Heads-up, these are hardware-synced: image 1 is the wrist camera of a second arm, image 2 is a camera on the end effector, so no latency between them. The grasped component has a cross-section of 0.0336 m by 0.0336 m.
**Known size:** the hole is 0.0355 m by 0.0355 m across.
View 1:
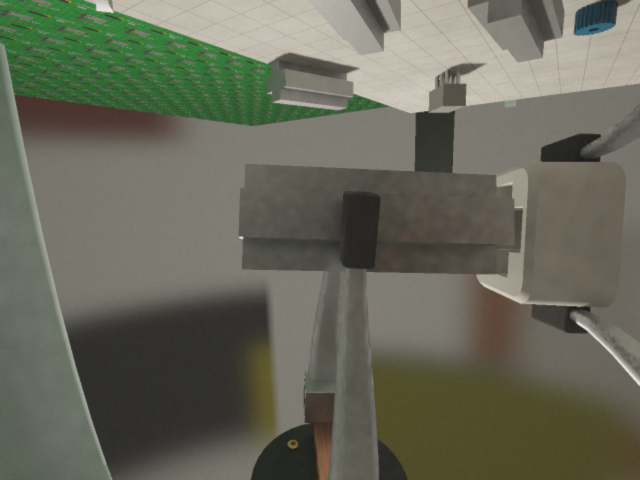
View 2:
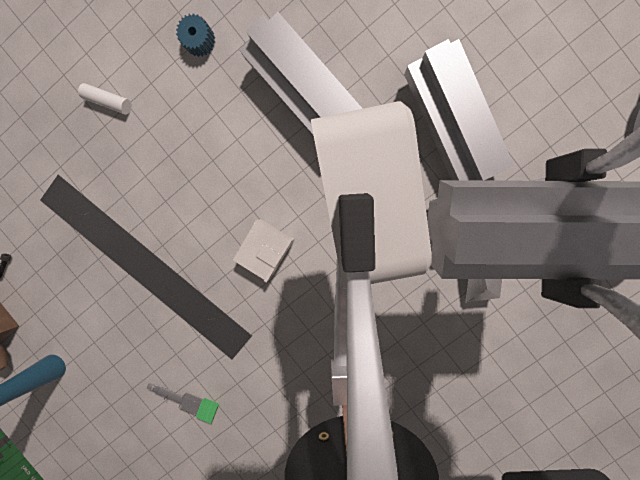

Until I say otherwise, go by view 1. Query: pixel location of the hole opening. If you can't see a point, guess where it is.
(501, 229)
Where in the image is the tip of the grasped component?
(484, 226)
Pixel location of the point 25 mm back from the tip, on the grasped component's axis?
(416, 224)
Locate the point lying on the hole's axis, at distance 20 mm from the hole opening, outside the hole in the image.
(448, 228)
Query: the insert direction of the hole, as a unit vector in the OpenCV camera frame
[0.99, 0.03, -0.11]
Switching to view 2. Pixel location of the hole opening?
(406, 197)
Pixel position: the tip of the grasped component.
(440, 229)
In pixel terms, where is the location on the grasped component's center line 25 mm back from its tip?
(508, 229)
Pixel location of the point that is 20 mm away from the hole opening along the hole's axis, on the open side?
(462, 186)
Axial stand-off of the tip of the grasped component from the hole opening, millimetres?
11 mm
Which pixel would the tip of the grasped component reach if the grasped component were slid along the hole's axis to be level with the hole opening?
(411, 234)
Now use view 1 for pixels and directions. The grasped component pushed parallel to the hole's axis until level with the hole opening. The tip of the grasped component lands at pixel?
(517, 227)
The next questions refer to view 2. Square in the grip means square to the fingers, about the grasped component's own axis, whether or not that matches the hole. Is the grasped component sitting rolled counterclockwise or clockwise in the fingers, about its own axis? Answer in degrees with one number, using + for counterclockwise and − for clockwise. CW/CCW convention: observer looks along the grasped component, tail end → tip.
16
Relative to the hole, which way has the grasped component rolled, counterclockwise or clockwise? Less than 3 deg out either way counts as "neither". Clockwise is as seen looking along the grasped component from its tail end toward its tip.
counterclockwise
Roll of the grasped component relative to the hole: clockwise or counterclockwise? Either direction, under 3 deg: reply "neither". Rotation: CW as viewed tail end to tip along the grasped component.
counterclockwise
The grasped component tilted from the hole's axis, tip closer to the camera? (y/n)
yes
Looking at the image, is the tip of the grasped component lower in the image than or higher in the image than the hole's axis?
lower
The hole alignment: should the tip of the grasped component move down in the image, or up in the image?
up
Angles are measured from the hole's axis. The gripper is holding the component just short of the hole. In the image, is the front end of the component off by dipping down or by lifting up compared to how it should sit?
up
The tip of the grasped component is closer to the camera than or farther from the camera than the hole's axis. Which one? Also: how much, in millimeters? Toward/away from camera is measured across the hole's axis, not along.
4 mm farther
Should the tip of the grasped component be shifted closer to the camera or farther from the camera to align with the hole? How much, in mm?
4 mm closer
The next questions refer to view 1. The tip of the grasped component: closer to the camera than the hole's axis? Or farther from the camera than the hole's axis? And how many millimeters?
14 mm closer
